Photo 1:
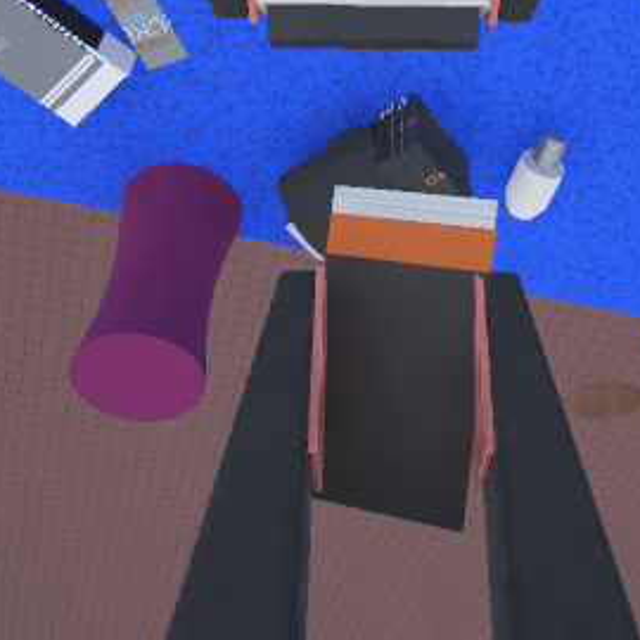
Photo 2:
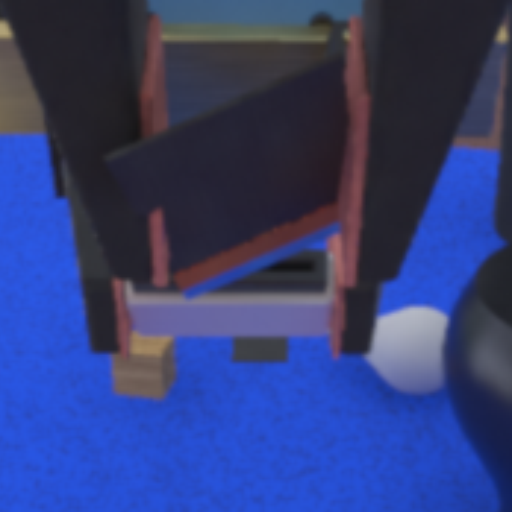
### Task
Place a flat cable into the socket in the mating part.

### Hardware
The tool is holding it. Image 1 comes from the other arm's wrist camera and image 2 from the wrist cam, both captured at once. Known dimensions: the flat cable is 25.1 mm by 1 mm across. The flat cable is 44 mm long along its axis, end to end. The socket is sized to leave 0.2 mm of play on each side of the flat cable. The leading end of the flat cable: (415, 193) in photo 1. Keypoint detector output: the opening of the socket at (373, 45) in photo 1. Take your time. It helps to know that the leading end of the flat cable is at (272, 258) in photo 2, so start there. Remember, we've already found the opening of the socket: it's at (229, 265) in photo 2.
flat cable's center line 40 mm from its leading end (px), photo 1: (378, 481)
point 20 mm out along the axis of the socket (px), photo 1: (372, 187)
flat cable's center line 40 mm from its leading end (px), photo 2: (229, 124)
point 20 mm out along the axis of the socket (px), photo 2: (225, 215)
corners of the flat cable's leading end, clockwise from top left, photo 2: (184, 294), (357, 217), (360, 223), (187, 300)
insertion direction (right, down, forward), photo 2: [-0.02, 0.23, 0.97]
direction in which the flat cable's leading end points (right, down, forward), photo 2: [0.10, 0.22, 0.97]
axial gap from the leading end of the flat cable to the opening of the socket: 20 mm
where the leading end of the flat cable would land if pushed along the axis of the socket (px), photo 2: (270, 305)
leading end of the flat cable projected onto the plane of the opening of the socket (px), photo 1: (415, 56)
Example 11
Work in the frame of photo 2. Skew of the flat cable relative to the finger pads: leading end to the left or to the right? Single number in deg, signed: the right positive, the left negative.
7.0
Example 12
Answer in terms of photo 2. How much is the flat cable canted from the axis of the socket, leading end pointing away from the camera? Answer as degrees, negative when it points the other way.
0.2
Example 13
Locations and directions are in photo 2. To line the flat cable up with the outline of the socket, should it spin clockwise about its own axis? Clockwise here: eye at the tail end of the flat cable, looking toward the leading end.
yes
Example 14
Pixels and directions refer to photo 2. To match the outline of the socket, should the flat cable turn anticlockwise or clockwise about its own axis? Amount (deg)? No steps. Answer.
clockwise, 23.1 deg
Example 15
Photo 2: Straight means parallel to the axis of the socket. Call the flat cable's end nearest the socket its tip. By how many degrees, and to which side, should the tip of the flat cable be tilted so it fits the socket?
7.0° to the left
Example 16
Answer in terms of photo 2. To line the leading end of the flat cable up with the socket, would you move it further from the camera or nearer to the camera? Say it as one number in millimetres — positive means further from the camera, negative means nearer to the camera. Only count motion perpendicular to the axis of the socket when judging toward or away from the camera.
6
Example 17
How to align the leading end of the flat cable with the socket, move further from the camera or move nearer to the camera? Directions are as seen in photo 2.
further
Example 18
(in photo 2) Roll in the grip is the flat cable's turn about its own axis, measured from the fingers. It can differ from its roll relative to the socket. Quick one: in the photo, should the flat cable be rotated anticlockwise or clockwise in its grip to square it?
It should be rotated clockwise in its grip.
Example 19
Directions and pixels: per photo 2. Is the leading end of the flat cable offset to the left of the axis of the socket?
no
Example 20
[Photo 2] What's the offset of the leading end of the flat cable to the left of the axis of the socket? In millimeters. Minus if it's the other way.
-6
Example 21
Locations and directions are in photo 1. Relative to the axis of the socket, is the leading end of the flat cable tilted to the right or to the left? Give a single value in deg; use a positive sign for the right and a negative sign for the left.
7.0
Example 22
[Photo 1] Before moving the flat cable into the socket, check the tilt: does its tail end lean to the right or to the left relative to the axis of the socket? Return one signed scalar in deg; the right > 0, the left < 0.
-7.0
